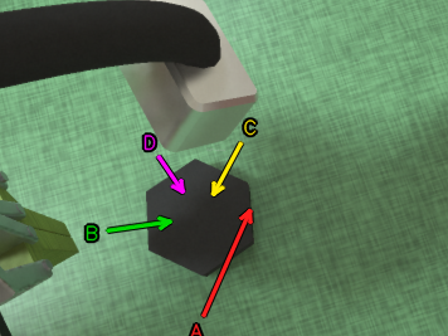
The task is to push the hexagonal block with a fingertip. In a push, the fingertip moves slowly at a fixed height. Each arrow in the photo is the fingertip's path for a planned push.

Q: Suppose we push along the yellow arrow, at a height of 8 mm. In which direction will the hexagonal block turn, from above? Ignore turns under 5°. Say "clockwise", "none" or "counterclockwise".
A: none

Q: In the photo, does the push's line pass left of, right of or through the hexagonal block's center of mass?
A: Through it

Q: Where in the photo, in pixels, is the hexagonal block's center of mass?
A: (201, 218)

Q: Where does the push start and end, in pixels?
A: From (240, 143) to (213, 194)
